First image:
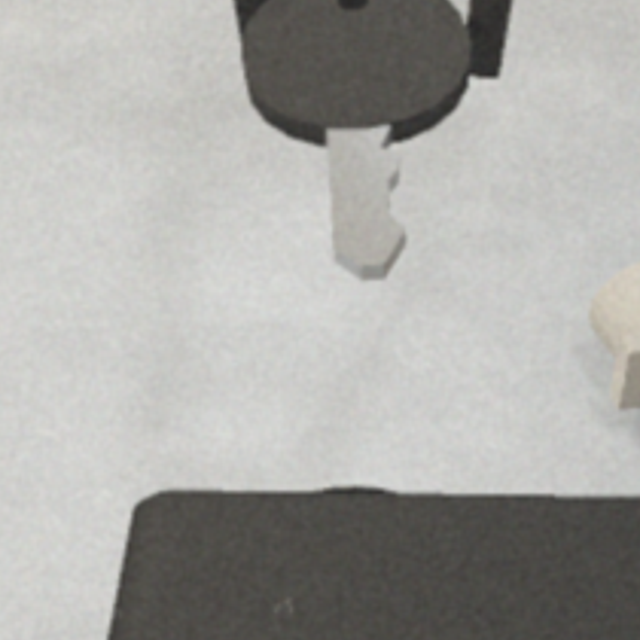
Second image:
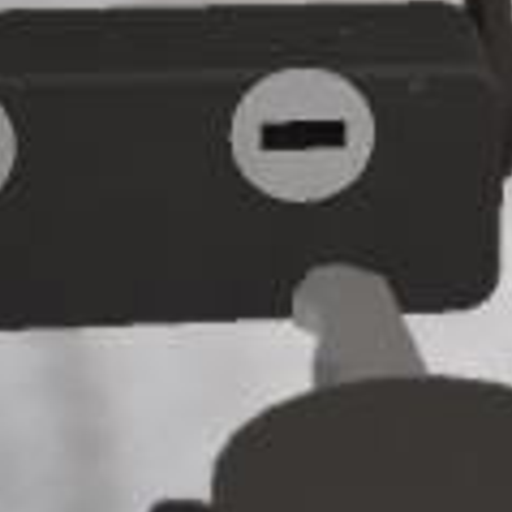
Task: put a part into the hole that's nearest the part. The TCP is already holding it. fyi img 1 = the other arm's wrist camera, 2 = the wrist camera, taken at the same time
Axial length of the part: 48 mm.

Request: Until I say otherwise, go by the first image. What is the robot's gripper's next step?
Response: Tilt the part's rear end 7° right, pivoting on its tip. Move the part 1 mm right and 1 mm to the near side. Then slide it straight in.
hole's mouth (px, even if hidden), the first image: (359, 523)
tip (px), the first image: (372, 272)
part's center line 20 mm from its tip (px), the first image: (362, 138)
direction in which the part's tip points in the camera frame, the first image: [0.11, 0.78, -0.62]
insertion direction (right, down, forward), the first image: [-0.01, 0.78, -0.62]
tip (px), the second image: (329, 280)
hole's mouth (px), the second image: (302, 135)
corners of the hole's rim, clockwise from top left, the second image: (259, 122), (345, 119), (345, 148), (259, 150)
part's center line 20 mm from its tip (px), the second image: (377, 399)
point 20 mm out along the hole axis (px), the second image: (313, 219)
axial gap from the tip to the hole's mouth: 30 mm
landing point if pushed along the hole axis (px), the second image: (310, 144)
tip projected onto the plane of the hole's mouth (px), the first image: (351, 528)
